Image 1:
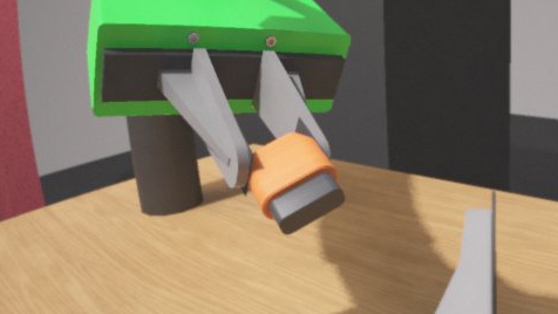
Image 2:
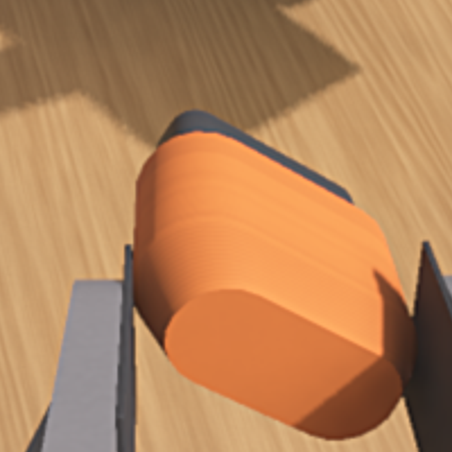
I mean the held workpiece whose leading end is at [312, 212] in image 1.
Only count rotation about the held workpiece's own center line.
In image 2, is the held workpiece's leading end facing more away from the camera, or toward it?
away
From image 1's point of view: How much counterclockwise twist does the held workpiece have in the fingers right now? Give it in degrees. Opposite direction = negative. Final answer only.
31
